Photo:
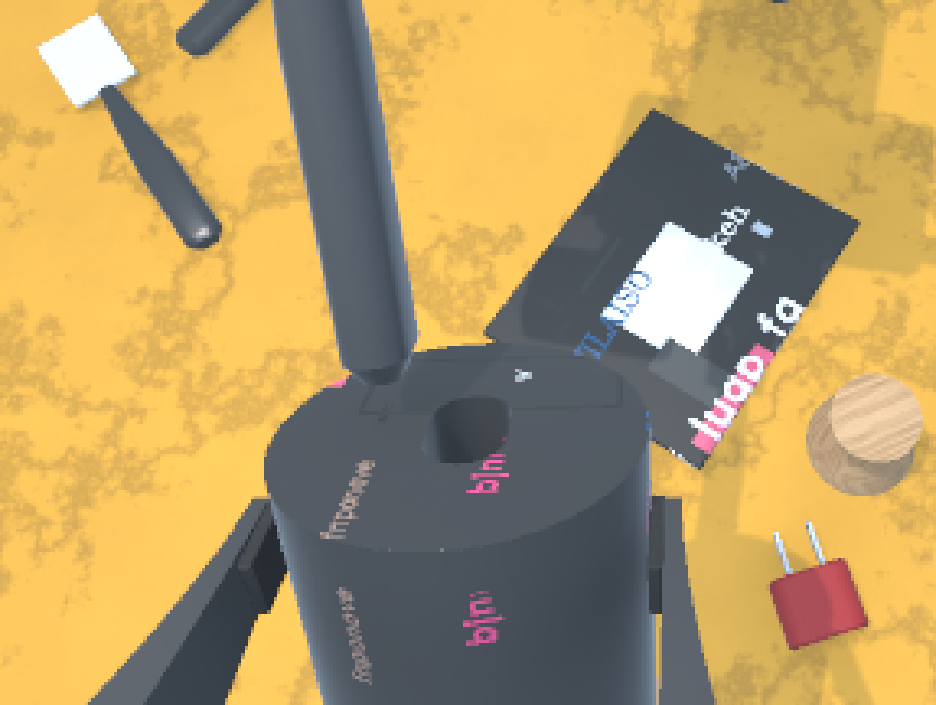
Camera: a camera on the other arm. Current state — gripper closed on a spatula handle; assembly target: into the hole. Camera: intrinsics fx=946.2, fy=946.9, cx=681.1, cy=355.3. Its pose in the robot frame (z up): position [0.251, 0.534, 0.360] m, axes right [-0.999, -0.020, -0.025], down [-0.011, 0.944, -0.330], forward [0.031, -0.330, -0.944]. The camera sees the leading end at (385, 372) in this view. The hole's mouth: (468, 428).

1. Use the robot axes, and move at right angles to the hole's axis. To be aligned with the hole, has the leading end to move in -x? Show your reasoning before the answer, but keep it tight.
Move right ≈ 10.8 mm, along [-0.94, -0.24, -0.22]
Move away from the camera ≈ -6.2 mm, along [0.33, -0.70, -0.64]
x: 10.8 × -0.94 + -6.2 × 0.33 = -12.2 mm
=> yes

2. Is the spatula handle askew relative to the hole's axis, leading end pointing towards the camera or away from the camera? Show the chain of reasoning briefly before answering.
If it were straight, the spatula handle would be seen about 62° from end-on
It's seen about 69° from end-on
Its back end leans 69 - 62 = 7° away from the camera, so its leading end points towards the camera
=> towards

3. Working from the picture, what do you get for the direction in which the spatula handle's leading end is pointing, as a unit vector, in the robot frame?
[-0.04, 0.75, -0.67]

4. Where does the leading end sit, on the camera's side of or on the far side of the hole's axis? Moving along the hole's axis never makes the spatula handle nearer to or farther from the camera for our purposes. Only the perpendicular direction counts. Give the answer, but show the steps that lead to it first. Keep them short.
Leading end at (385, 372), hole at (468, 428)
Gap along the axis ≈ 8.5 mm
Pushed straight in, it lands at (393, 419)
Its miss has a component of 20.7 px away from the camera
Scale that way ≈ 3.32 px/mm
Offset = 20.7 / 3.32 = 6.2 mm
=> far side

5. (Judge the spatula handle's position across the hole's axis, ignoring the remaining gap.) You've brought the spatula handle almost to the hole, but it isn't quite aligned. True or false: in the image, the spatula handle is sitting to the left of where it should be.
True

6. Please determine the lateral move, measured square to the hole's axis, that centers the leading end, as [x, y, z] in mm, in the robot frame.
[-12.3, 1.7, 1.5]
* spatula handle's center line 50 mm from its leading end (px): (322, 26)
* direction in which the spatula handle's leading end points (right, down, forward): [0.05, 0.92, 0.38]
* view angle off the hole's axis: 58°
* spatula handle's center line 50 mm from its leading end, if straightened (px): (325, 30)
